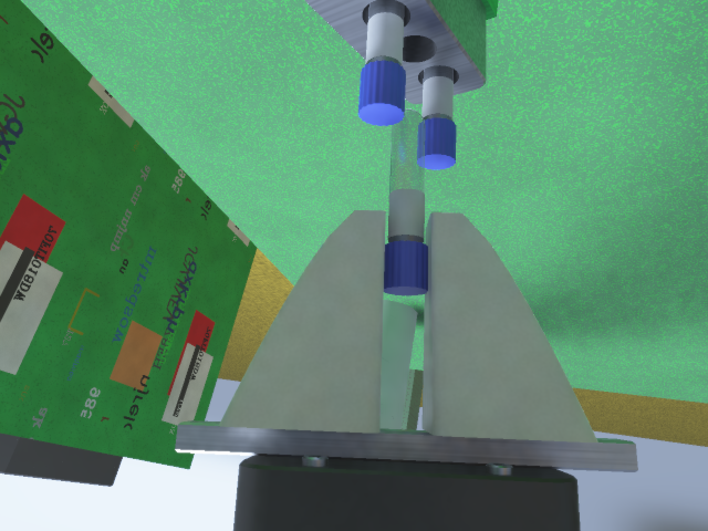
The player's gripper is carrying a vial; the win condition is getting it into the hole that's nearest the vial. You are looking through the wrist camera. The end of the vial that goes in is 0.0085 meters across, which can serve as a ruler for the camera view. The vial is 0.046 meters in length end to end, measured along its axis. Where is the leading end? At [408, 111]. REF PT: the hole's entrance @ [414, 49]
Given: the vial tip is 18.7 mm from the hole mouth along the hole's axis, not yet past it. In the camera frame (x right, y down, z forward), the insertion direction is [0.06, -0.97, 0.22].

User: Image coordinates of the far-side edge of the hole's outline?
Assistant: [414, 62]
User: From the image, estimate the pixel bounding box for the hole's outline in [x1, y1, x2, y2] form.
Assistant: [392, 35, 436, 62]
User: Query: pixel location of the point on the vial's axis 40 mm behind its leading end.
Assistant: [405, 264]
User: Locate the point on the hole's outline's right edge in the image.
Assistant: [436, 49]
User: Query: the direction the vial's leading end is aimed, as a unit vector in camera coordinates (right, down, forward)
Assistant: [0.04, -0.97, 0.25]
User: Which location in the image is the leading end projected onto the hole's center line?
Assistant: [412, 114]
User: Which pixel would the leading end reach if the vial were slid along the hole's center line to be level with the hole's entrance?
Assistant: [411, 46]
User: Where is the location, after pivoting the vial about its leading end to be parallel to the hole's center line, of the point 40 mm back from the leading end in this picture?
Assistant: [402, 266]
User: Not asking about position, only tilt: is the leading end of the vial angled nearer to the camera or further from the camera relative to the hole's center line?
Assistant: further
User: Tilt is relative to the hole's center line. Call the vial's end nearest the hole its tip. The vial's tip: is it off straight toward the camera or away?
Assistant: Away, by 2.0°.
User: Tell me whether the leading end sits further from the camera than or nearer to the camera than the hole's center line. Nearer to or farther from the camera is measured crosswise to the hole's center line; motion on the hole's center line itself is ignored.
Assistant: nearer
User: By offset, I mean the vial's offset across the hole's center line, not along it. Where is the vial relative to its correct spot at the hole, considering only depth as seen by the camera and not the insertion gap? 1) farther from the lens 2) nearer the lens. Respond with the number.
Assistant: 2
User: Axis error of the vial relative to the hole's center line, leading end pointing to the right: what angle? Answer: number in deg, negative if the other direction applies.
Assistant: -1.1
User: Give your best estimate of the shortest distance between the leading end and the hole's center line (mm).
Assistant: 1.7 mm
